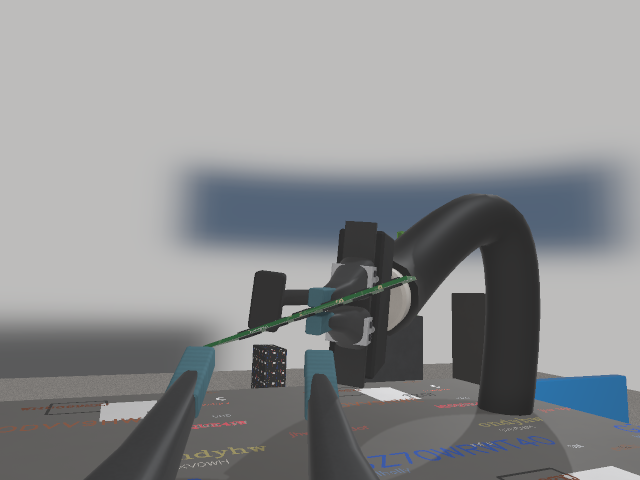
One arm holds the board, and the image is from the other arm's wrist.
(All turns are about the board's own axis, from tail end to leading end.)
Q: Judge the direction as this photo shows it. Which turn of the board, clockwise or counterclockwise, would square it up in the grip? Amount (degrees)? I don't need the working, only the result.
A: clockwise, 25 degrees
